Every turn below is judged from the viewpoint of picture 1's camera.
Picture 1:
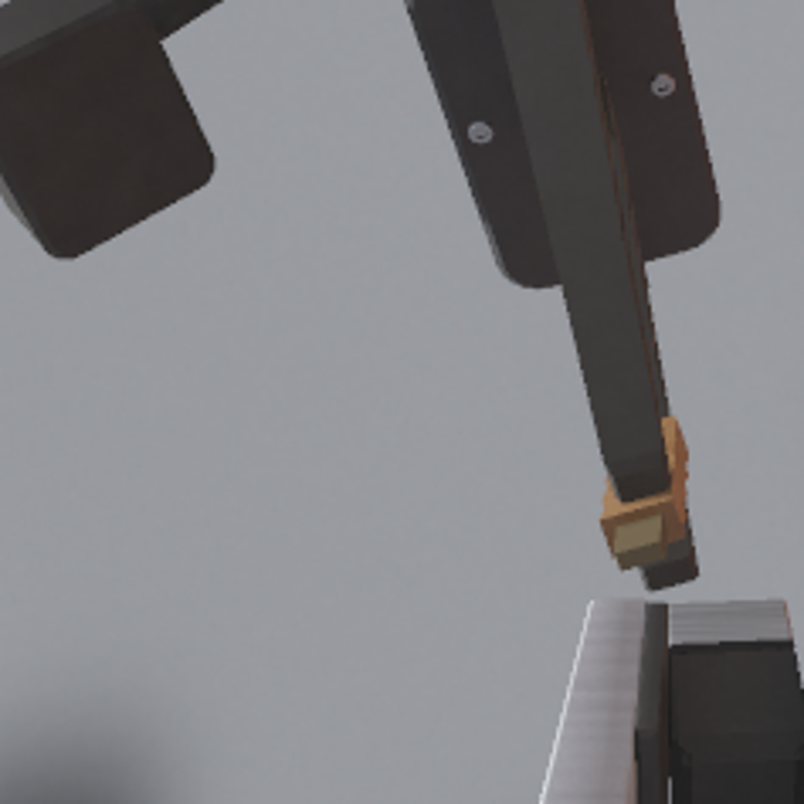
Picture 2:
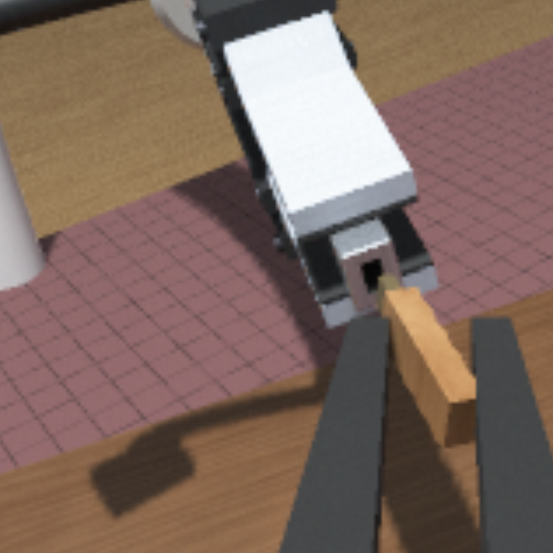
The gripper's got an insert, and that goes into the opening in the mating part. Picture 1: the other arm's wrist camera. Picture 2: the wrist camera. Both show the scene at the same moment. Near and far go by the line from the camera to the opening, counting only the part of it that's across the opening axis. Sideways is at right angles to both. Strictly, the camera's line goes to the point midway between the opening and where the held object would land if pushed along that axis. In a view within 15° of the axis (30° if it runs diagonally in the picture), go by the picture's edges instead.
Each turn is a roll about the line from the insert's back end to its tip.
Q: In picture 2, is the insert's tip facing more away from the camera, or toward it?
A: Away
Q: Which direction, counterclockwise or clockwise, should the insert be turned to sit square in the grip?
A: Clockwise
